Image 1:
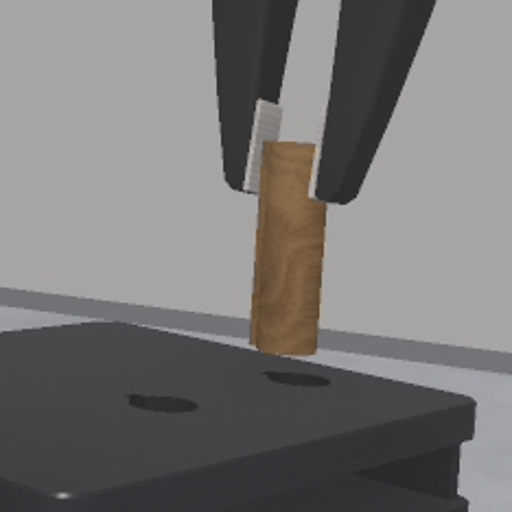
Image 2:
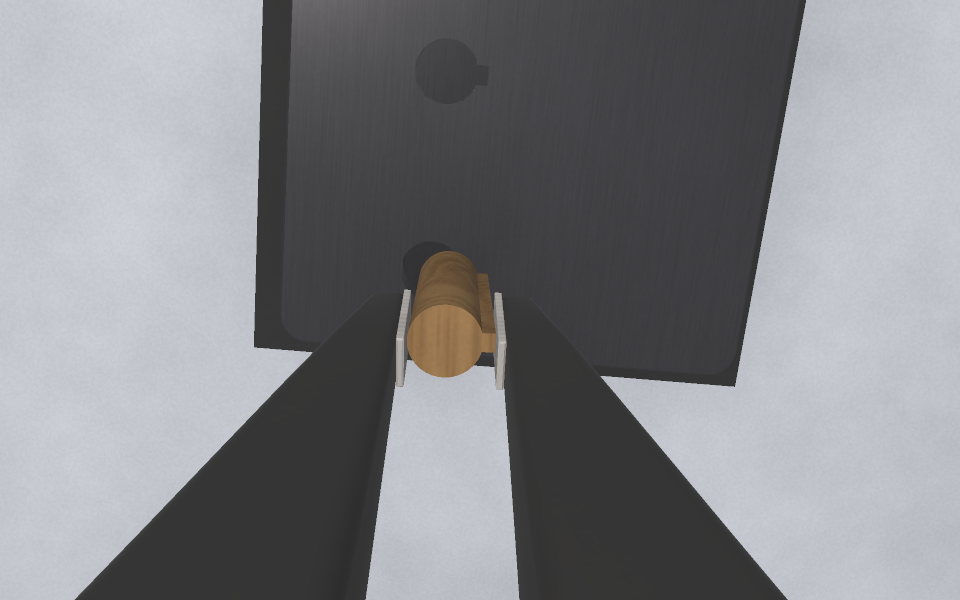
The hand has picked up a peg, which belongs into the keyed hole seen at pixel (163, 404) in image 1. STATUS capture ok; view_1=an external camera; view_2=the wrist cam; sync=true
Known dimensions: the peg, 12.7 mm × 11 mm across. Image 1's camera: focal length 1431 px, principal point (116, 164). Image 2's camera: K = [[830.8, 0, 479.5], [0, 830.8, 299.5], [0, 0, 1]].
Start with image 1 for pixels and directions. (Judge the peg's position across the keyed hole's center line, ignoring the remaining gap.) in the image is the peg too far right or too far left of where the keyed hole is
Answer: too far right
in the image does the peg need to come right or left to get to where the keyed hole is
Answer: left
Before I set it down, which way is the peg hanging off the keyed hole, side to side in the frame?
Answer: Right
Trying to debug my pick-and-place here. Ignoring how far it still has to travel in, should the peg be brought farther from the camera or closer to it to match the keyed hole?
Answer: Closer
